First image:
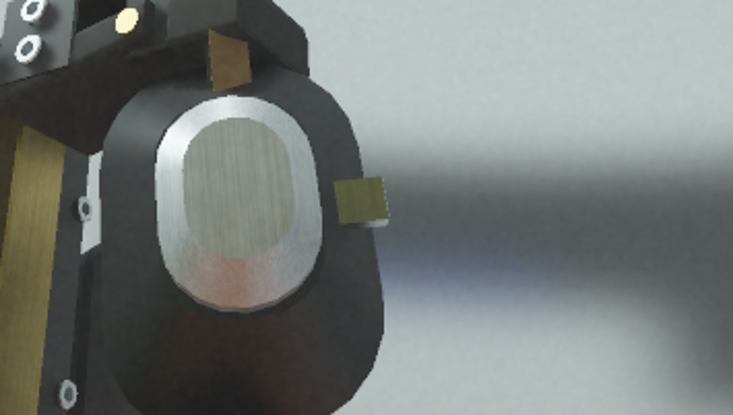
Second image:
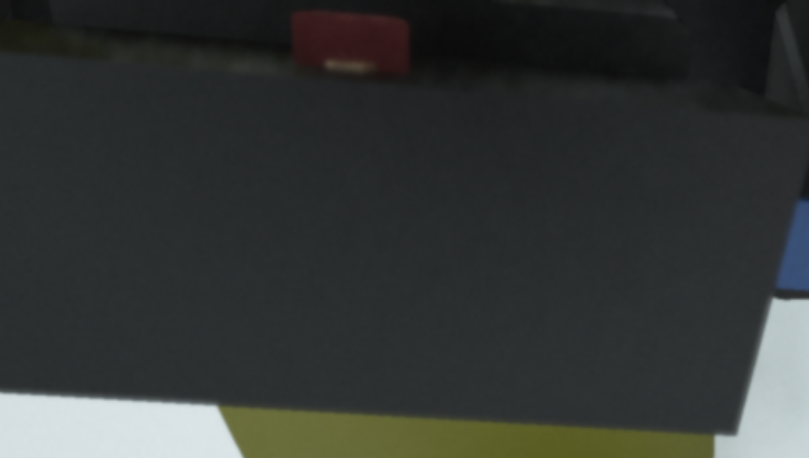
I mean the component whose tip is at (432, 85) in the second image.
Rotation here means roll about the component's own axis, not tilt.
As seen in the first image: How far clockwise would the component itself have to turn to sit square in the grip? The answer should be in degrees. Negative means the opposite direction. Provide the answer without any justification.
6
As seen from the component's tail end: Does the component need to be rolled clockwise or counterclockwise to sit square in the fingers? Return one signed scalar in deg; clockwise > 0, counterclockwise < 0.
-6
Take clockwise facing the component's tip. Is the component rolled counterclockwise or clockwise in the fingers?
Counterclockwise
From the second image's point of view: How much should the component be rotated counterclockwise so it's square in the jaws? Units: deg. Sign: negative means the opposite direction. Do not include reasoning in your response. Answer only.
6
